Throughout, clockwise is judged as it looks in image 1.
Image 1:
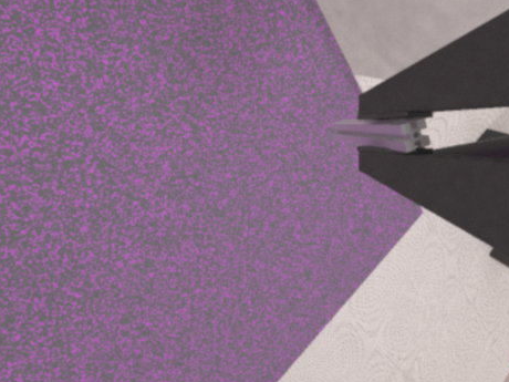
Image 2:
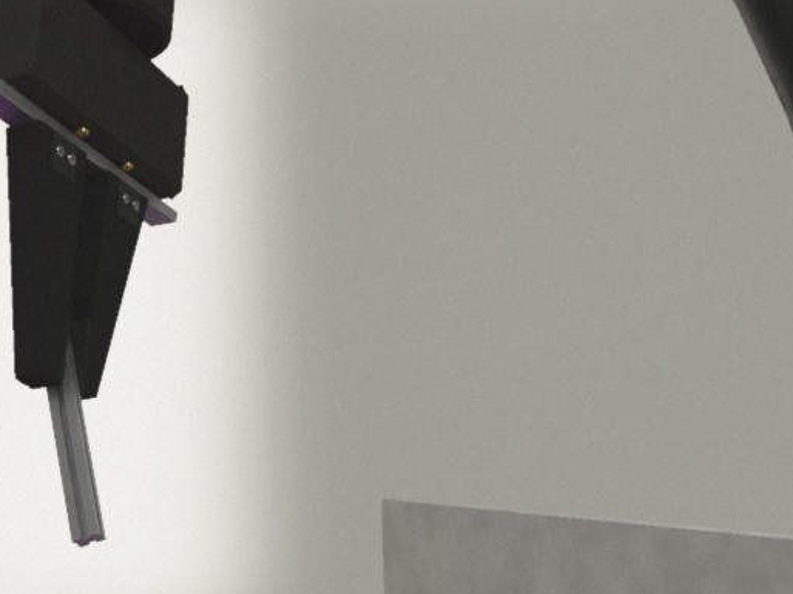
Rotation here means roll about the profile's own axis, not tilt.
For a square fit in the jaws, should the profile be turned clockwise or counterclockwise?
clockwise
